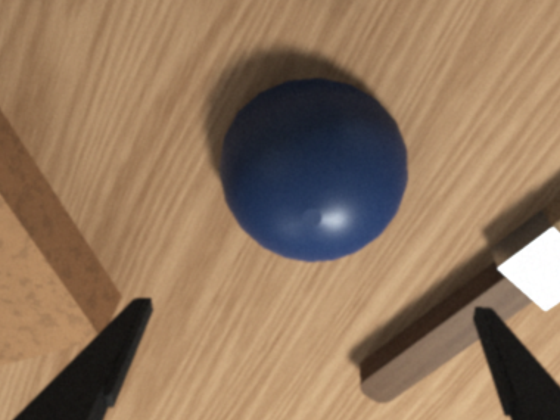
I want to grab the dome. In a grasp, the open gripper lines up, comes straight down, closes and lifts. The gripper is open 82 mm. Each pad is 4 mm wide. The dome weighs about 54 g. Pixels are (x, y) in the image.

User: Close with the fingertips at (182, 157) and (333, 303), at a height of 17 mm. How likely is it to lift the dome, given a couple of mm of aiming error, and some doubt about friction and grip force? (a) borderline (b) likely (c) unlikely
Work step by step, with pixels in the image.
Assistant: Way in: clear.
The fingers overlap it by 8 mm from their tips.
They meet a corner or a slope.
That's too steep for friction to hold.
Answer: c
